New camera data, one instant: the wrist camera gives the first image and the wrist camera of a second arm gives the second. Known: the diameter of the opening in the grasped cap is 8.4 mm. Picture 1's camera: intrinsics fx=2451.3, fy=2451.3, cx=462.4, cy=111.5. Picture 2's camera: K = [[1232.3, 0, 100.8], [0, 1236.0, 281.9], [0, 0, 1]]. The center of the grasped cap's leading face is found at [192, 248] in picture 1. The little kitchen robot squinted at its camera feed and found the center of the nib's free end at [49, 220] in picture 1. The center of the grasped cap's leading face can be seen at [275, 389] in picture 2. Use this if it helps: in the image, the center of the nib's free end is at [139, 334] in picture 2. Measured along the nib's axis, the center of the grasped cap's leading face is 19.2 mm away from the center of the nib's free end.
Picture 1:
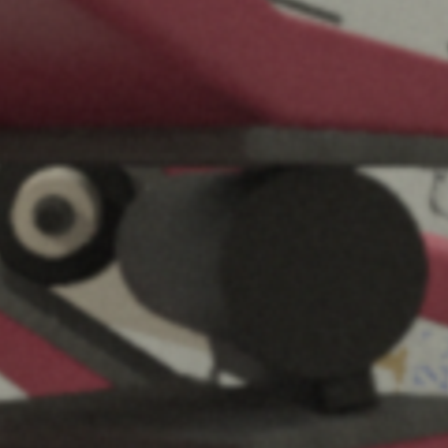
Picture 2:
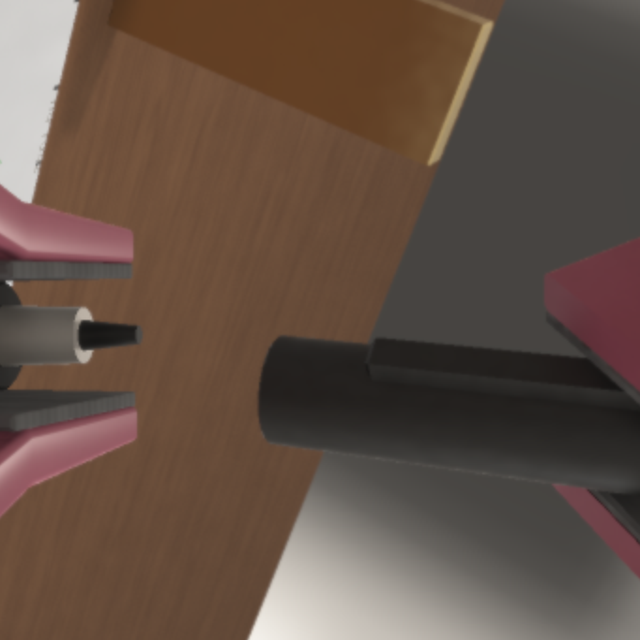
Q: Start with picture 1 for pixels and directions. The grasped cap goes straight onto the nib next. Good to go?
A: Not yet. Swing the grasped cap's back end 7° to the left and 2° toward the bottom of the picture, pivoting on its leading end. Shift the grasped cap 11.6 mm to the left and 1.2 mm toward the top of the picture. Then push it straight on.
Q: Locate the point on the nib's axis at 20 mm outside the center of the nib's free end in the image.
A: [36, 233]
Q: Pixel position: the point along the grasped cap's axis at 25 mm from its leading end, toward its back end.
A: [241, 256]
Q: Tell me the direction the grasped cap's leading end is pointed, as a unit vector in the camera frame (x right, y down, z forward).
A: [-0.24, 0.03, 0.97]
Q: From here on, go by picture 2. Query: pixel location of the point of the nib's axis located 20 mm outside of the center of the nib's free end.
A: [303, 333]
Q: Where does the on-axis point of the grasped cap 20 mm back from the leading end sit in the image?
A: [467, 412]
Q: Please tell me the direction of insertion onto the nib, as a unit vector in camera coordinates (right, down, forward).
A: [-0.93, 0.02, 0.38]
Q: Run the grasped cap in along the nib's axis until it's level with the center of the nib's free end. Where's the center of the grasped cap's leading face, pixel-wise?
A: [108, 387]
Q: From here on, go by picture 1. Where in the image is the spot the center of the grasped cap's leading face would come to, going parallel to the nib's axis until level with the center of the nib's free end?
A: [189, 234]
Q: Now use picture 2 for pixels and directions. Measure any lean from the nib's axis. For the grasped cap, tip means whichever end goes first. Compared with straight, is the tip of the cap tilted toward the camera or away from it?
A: The tip is tilted 4° away from the camera.
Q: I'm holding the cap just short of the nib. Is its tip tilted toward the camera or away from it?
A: Away from the camera.
